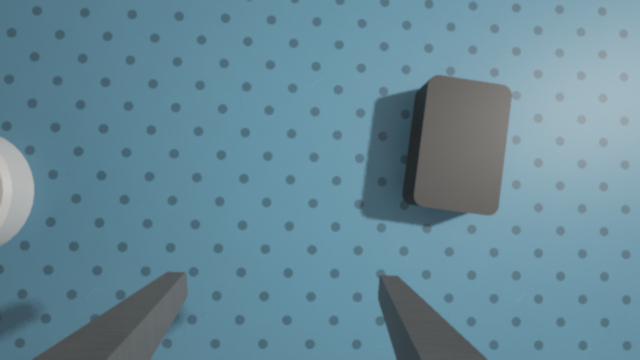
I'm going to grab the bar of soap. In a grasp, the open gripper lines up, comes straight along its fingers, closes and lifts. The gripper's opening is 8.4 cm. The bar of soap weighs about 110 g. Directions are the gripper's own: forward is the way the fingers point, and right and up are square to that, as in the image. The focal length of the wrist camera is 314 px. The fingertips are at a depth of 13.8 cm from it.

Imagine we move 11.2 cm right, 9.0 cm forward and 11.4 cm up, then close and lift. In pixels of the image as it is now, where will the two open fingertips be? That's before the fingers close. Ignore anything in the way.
(405, 51) and (532, 56)

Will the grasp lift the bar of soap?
No

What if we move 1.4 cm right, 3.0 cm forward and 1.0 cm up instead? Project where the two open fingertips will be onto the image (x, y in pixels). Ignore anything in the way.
(235, 234) and (395, 237)

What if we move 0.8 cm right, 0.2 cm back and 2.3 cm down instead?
(206, 332) and (392, 334)

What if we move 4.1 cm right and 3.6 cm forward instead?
(288, 248) and (438, 251)

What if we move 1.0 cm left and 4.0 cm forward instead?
(197, 243) and (347, 246)
